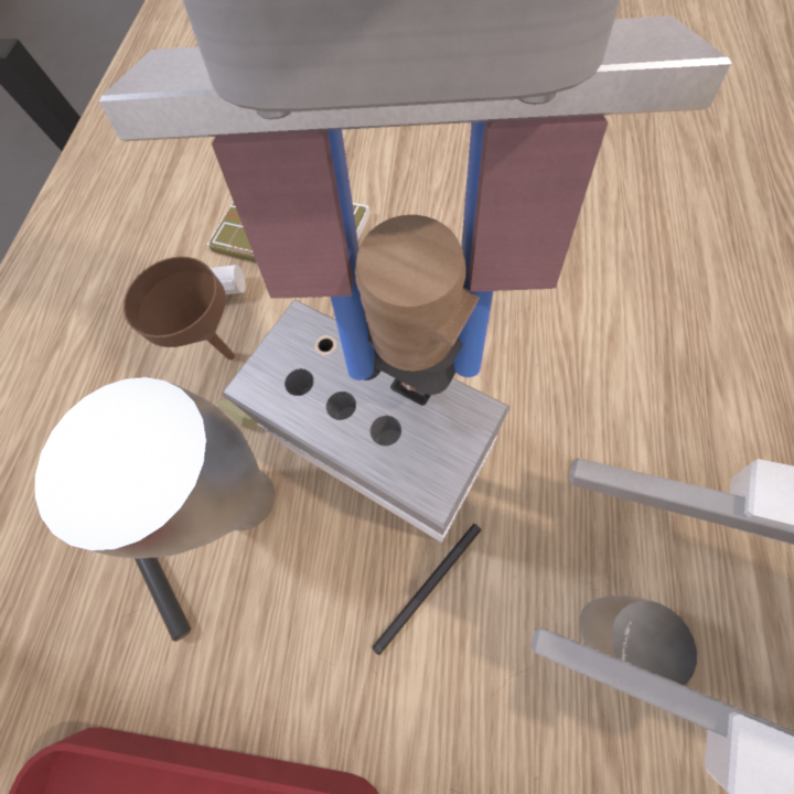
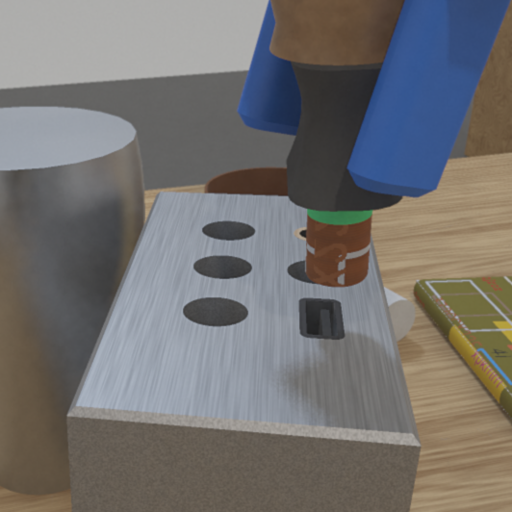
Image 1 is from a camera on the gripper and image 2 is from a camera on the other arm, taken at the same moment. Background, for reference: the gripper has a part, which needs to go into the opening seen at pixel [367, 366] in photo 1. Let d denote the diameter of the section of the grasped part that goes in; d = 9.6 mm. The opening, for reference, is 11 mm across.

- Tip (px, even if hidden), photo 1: (414, 377)
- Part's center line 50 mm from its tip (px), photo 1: (411, 303)
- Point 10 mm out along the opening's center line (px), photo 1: (362, 354)
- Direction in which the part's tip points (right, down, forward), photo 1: [0.05, 0.28, 0.96]
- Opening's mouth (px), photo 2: (317, 271)
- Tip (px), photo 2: (336, 273)
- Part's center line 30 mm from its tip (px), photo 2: (345, 84)
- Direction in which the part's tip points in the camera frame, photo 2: [0.09, 0.86, 0.51]
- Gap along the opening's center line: 8.5 mm
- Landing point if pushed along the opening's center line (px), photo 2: (331, 321)
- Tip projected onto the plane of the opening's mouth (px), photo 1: (415, 387)
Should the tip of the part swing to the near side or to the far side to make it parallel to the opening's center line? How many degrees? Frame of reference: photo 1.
Near side, 5.1°
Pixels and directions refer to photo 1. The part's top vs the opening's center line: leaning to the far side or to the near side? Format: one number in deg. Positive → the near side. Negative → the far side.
+5.1
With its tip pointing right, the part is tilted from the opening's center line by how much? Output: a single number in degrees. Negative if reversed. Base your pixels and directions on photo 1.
-0.7
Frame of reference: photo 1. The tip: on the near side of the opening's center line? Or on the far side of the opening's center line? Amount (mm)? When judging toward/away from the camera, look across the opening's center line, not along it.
Near side, 12.4 mm
